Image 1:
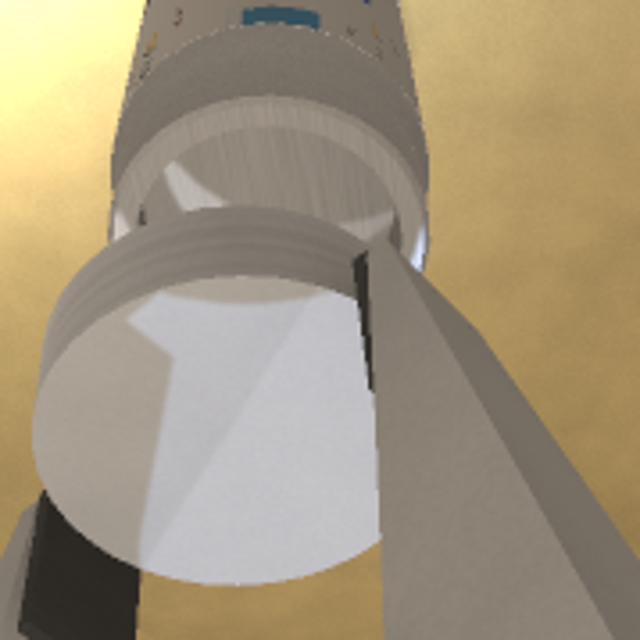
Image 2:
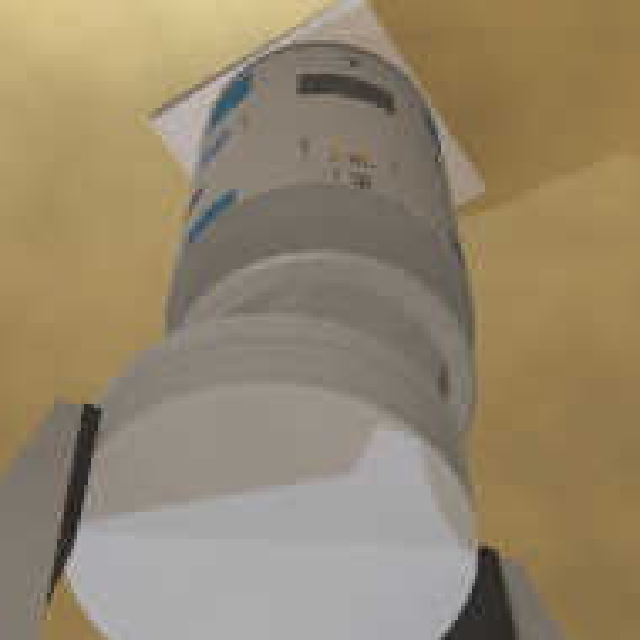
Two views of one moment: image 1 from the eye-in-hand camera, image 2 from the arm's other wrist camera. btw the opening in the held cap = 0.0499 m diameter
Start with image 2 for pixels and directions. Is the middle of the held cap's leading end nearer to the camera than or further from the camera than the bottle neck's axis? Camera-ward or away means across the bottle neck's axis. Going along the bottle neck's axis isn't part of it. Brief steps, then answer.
Image 2: leading end at (272, 476), bottle neck at (319, 395)
Image 1: leading end at (236, 368), bottle neck at (268, 244)
Let g be the gap along the axis, d the offset away from image 2's camera, and s the offset to the right in image 2
s ≈ -6.3 mm
In image 2 it looks 10.9 mm out along the axis: 0.52 g + 0.85 d + 0.02 s = 10.9
In image 1 it looks -4.1 mm across the axis (right is positive): 0.91 d + 0.42 s = -4.1
Solving: g = 23.8 mm, d = -1.6 mm
Answer: Nearer

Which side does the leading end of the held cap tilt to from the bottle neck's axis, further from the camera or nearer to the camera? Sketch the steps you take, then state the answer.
If it were straight, the held cap would be seen about 35° from end-on
It's seen about 39° from end-on
Its tail end leans 39 - 35 = 4° further from the camera, so its leading end points nearer to the camera
Answer: Nearer

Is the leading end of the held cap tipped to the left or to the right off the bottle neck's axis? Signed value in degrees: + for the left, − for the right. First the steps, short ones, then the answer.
Leading end at (272, 476)
10 mm back along its center line: (270, 524)
If it were straight, that would be at (270, 520)
The difference has a component of 0.1 px to the left
At about 7.73 px/mm, that's 0.1 / 7.73 = 0.0 mm
Its tail end leans asin(0.0 / 10) = 0° that way
Answer: 0
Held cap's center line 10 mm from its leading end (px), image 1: (238, 416)
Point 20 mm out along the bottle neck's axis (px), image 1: (267, 322)
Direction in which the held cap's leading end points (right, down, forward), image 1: [-0.03, -0.50, 0.86]
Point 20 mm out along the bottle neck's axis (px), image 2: (319, 471)
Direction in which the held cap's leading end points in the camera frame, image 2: [0.04, -0.50, 0.86]
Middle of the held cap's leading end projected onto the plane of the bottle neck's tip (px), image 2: (277, 385)
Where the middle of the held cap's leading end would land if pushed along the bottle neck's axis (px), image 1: (240, 272)

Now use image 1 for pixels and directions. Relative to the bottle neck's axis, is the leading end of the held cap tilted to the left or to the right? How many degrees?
Left, 3°

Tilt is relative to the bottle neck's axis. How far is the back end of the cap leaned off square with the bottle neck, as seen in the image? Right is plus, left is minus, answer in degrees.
3°
